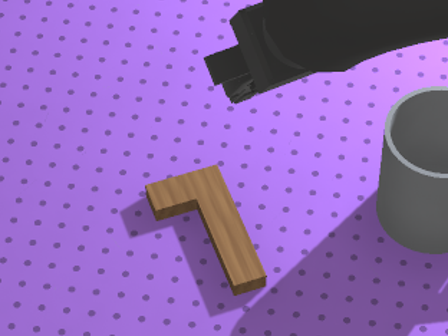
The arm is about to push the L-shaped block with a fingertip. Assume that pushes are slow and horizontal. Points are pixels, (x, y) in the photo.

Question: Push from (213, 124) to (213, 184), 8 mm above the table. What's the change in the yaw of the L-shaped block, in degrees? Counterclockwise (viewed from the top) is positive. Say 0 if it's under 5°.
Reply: 0
